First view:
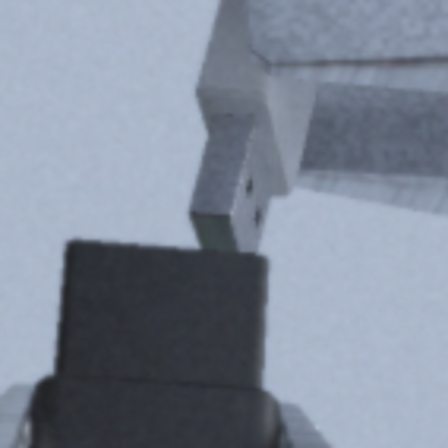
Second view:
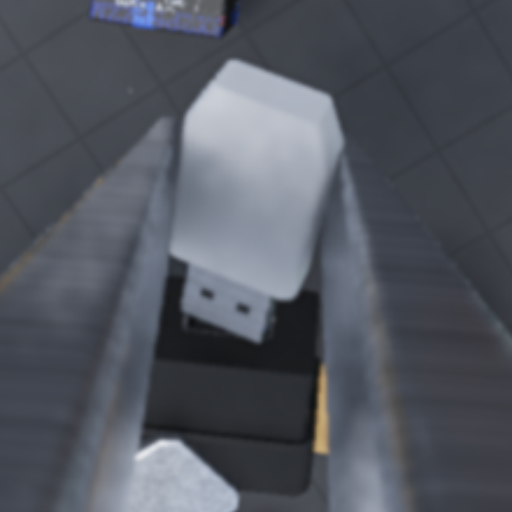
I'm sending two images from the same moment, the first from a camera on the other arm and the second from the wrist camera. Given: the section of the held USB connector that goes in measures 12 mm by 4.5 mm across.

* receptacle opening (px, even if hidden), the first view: (162, 299)
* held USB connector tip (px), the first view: (219, 249)
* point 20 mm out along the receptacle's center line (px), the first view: (175, 115)
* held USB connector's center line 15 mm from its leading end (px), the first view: (250, 124)
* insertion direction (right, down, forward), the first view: [-0.05, 0.96, -0.28]
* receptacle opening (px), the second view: (228, 322)
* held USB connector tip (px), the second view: (226, 316)
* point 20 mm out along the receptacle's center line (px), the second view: (236, 211)
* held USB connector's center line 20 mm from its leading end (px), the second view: (246, 218)
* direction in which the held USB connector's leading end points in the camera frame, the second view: [-0.18, 0.70, 0.69]
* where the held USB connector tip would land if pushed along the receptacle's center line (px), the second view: (223, 347)
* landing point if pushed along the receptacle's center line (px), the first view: (216, 303)

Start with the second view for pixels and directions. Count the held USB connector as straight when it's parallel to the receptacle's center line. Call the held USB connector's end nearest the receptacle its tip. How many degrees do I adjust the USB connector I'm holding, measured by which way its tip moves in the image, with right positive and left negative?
5°

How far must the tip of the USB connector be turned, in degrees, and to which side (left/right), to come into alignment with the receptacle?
5 degrees, right

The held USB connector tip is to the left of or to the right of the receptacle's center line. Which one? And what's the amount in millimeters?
0.4 mm left

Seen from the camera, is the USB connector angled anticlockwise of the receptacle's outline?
No

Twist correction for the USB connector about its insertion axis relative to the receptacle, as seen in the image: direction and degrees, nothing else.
counterclockwise 15°

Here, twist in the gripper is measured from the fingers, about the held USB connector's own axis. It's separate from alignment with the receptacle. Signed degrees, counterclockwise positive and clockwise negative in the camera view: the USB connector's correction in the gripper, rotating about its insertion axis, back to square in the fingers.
19°

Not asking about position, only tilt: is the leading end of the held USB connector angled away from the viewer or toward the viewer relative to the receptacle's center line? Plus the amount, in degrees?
10° away

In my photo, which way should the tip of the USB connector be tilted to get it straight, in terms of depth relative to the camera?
Toward the camera

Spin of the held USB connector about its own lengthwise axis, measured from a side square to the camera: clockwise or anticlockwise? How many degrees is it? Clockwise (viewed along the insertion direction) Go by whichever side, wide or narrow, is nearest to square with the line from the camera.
14° clockwise

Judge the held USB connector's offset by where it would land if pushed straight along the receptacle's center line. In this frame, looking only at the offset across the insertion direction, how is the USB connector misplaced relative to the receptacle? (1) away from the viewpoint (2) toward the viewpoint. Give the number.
2

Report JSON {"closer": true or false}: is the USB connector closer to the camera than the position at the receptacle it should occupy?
{"closer": true}

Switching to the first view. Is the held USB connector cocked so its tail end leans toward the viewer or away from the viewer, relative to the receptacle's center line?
away

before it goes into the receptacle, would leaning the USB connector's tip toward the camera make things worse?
yes
